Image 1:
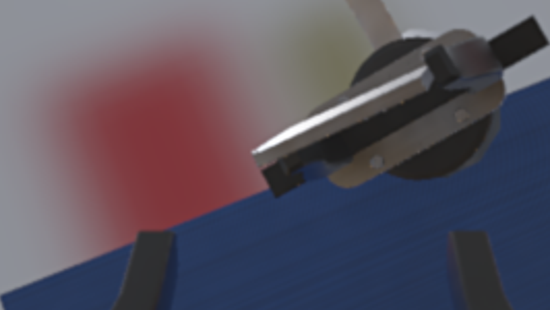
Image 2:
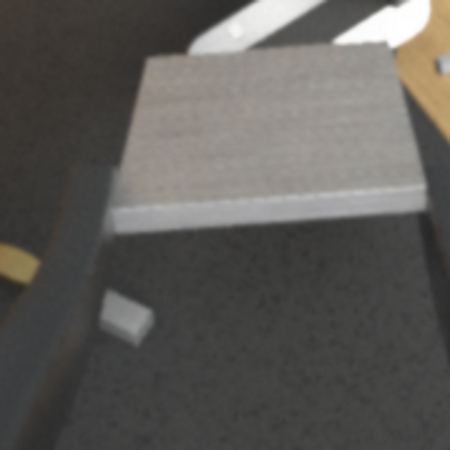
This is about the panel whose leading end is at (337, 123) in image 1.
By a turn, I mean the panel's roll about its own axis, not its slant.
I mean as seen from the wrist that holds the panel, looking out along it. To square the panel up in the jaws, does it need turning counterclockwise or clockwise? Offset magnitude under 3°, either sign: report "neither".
Clockwise
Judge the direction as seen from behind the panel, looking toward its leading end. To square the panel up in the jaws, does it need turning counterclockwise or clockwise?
Clockwise
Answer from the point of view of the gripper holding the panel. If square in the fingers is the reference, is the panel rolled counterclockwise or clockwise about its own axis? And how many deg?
Counterclockwise, 5°
